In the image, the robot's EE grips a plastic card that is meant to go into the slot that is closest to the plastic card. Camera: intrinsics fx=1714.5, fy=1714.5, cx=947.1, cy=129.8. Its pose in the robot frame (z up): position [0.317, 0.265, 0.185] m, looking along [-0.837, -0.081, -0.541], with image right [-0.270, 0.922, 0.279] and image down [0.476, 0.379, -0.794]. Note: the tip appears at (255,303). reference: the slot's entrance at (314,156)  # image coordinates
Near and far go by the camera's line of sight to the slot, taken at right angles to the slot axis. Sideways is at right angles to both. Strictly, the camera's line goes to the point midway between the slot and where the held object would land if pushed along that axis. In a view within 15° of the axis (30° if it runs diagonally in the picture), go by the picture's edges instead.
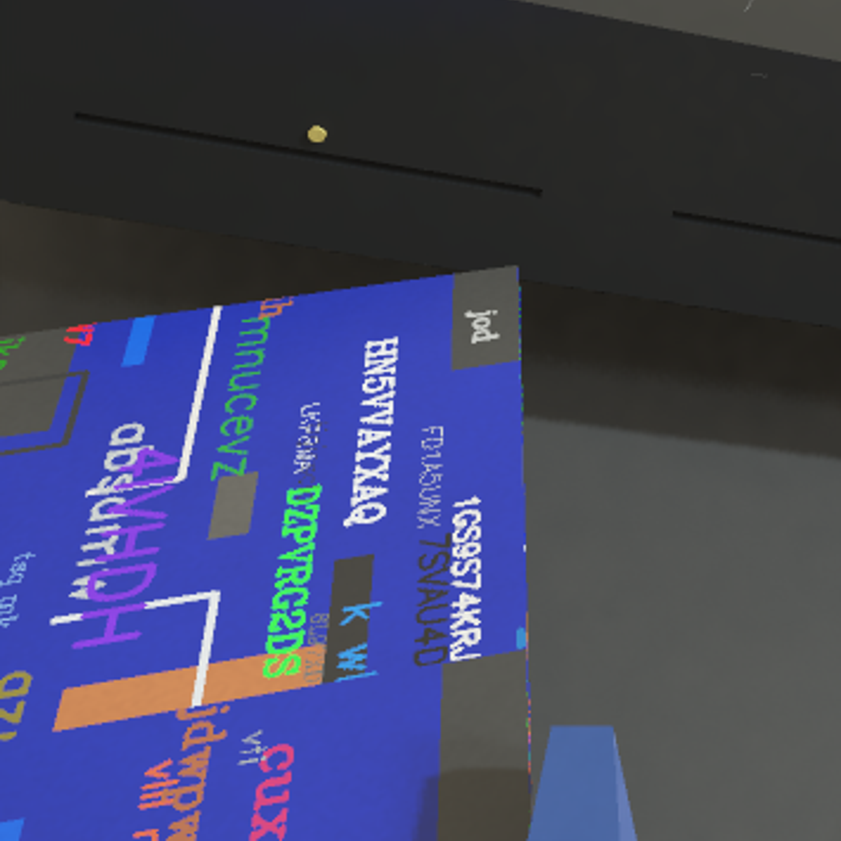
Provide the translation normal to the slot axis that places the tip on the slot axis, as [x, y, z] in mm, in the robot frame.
[0.0, -0.1, -5.2]

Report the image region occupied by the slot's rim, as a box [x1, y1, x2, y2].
[81, 113, 535, 197]

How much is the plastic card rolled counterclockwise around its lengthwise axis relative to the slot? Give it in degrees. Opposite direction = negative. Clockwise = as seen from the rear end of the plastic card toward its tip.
16

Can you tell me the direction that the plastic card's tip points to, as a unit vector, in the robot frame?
[-0.88, -0.47, -0.09]

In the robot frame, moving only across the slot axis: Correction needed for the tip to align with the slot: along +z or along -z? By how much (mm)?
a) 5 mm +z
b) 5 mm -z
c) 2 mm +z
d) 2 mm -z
b

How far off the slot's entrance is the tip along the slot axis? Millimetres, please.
33 mm

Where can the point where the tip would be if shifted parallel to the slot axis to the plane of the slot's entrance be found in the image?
(319,123)

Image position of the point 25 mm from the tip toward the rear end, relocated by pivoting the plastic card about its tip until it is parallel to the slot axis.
(193,482)

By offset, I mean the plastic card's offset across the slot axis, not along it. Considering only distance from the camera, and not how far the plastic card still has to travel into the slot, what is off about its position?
It is too close to the camera

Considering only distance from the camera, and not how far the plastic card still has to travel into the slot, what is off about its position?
It is too close to the camera

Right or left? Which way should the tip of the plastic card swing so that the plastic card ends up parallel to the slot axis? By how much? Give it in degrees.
5° right

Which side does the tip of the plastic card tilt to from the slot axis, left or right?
left

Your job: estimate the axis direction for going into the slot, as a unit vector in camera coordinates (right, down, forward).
[-0.09, -0.58, 0.81]

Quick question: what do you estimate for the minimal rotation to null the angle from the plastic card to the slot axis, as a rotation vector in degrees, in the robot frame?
[-2, 5, -6]

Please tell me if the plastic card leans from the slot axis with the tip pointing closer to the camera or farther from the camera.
farther

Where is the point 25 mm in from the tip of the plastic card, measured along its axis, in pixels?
(225,467)
